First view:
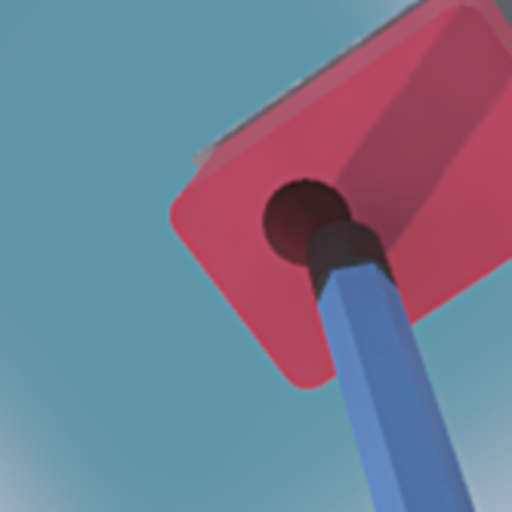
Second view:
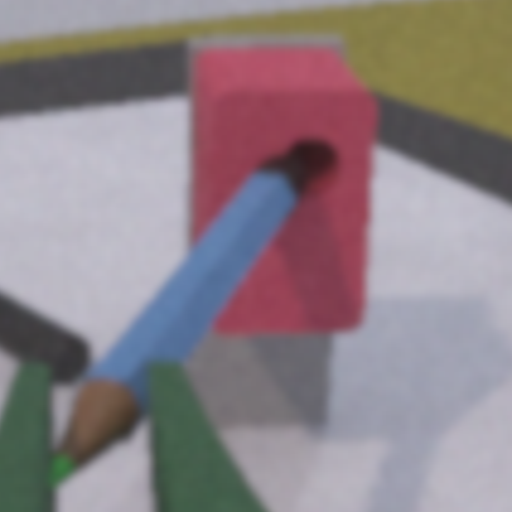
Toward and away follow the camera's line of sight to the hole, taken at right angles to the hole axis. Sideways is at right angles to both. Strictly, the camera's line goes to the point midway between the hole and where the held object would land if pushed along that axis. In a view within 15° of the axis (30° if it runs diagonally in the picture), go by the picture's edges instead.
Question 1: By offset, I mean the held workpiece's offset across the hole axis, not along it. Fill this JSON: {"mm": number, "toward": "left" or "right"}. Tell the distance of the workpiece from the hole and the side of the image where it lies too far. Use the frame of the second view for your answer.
{"mm": 5.1, "toward": "left"}
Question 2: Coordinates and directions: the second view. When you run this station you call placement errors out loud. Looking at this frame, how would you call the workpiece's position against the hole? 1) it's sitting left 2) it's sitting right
1
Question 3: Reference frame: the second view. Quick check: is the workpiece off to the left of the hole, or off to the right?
It's off to the left.
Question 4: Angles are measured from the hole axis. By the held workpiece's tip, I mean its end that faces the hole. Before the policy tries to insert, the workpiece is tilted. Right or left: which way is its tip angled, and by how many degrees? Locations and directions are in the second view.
Right, 19 degrees
